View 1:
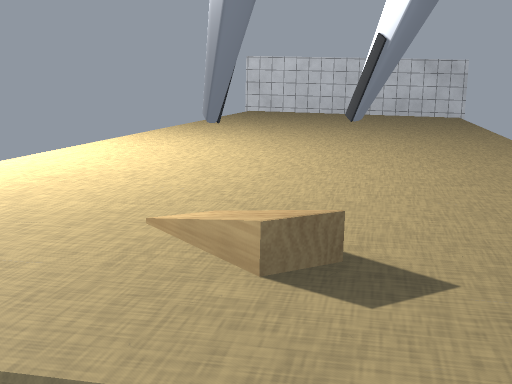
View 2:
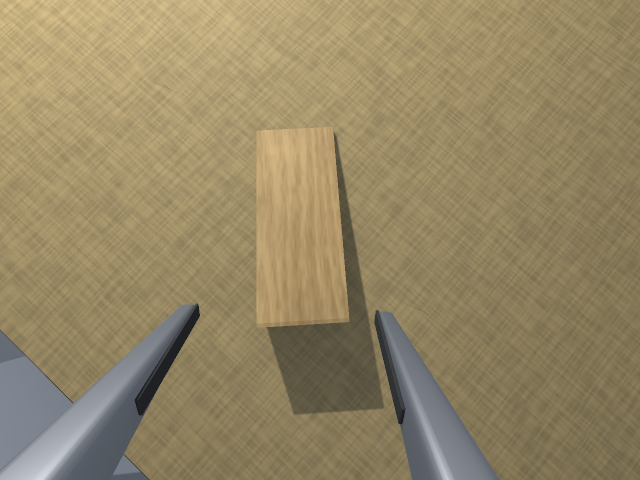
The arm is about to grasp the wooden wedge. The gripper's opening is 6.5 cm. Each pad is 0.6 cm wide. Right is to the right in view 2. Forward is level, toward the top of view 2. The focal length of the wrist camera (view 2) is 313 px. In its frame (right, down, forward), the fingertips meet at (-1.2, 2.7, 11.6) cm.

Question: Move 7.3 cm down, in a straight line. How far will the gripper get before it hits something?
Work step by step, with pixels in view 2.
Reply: Path of the gripper's tip: (287, 312) to (298, 298)
Height above the table: 6.4 cm to -0.8 cm
After 6.4 cm, a finger hits the table at (239, 301).
Answer: About 6.4 cm
